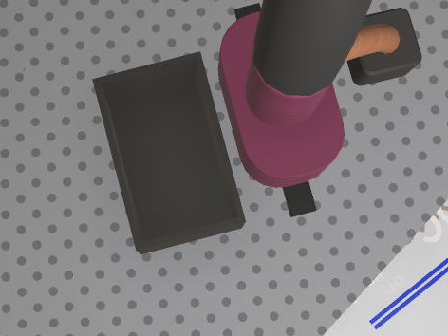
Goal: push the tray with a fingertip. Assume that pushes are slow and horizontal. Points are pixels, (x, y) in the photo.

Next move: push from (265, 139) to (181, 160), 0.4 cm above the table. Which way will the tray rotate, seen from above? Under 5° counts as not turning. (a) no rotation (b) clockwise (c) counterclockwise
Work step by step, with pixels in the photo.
In the photo, it goes mostly left.
The center of mass is at (169, 157). Projected to the push's height, it's at (170, 161).
The push's line passes through the center of mass.
Pushing left, through the center of mass, slides it with almost no turn.
Answer: a
